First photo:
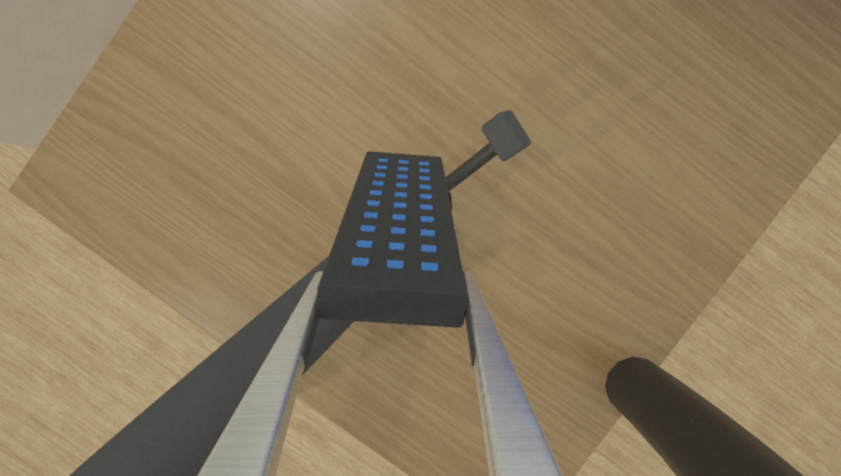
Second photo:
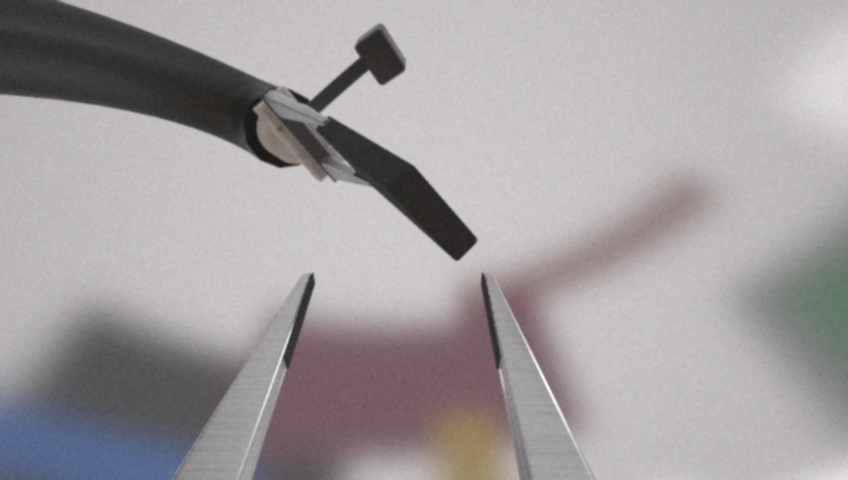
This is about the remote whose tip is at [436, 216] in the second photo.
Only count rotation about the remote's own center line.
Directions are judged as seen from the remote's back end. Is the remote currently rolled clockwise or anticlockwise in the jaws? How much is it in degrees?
Clockwise, 5 degrees
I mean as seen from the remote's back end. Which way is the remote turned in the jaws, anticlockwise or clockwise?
Clockwise
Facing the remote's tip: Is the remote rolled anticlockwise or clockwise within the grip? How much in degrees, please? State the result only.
Anticlockwise, 5 degrees
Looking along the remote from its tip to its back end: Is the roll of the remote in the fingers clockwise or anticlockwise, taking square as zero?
Anticlockwise
